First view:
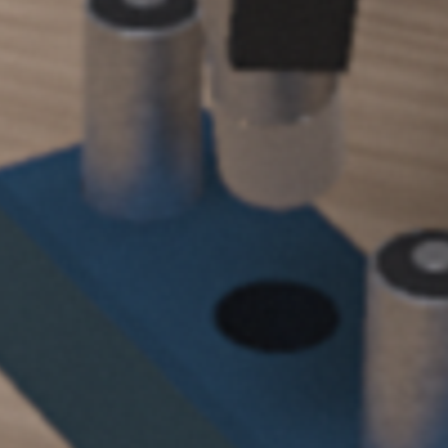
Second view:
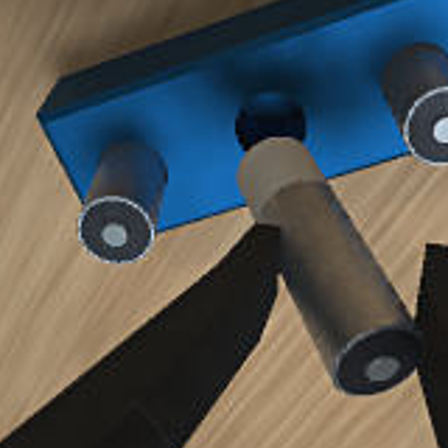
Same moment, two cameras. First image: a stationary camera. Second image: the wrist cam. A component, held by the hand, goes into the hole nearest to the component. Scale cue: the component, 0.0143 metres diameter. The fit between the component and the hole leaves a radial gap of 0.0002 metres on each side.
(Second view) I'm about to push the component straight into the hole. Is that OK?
No. Tilt the component's tail end 15° left and 11° toward the camera, pivoting on its tip. Then push it straight in.
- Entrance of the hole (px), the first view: [276, 316]
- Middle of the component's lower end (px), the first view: [283, 160]
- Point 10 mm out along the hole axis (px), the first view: [278, 244]
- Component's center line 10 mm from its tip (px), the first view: [277, 102]
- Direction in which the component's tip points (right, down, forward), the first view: [0.04, 0.66, 0.75]
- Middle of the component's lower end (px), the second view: [273, 170]
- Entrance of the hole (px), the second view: [271, 128]
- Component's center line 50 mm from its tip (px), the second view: [380, 363]
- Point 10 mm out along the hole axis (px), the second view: [272, 147]
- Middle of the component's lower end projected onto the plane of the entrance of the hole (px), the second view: [271, 127]
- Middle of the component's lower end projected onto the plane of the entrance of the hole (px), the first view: [277, 316]
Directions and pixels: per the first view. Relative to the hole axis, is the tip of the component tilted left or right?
Right
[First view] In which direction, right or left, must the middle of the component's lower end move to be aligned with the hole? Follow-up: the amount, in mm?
Left, 0.2 mm
